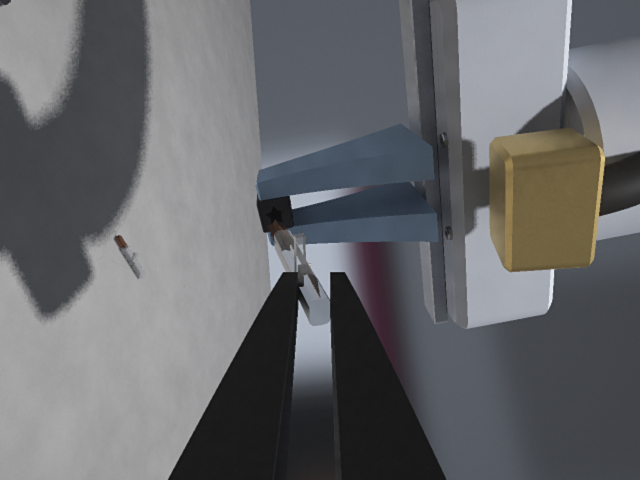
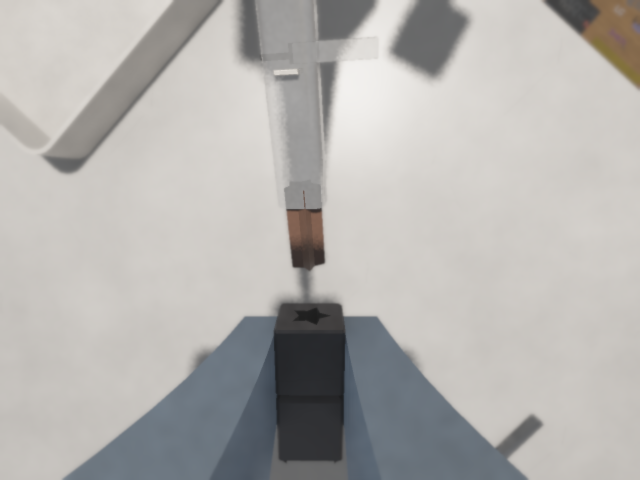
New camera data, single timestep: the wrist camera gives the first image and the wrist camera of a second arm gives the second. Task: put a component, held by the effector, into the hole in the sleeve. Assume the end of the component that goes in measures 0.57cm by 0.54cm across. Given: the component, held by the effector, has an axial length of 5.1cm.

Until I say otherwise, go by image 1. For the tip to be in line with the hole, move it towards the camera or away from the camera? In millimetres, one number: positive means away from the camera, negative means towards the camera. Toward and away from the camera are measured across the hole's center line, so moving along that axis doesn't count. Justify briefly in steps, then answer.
Image 1: tip at (275, 226), hole at (275, 215)
Image 2: tip at (308, 263), hole at (310, 315)
Let g be the gap along the axis, d the offset away from image 1's camera, and s the offset to the right in image 1
s ≈ -0.2 mm
In image 1 it looks 3.8 mm out along the axis: 0.36 g + 0.93 d = 3.8
In image 2 it looks 8.8 mm out along the axis: 0.9 g + 0.09 d - 0.43 s = 8.8
Solving: g = 9.6 mm, d = 0.4 mm
=> -0.4
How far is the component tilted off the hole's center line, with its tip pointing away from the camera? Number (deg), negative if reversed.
-1
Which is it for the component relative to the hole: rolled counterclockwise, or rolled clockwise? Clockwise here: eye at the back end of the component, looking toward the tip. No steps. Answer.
Clockwise
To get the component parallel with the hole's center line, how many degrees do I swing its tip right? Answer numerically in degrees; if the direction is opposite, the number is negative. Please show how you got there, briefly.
Tip at (275, 226)
50 mm back along its center line: (319, 310)
If it were straight, that would be at (278, 309)
The difference has a component of 40.9 px right
At about 4.23 px/mm, that's 40.9 / 4.23 = 9.7 mm
Its back end leans asin(9.7 / 50) = 11° that way, so its tip points left
=> 11
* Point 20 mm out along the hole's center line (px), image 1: (276, 238)
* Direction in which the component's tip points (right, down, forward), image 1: [-0.30, -0.42, 0.86]
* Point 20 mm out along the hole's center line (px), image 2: (309, 203)
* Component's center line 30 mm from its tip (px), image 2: (292, 73)
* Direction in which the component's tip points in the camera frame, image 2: [0.06, 0.90, 0.43]
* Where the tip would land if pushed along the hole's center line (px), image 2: (308, 315)
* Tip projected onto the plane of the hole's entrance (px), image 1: (275, 216)
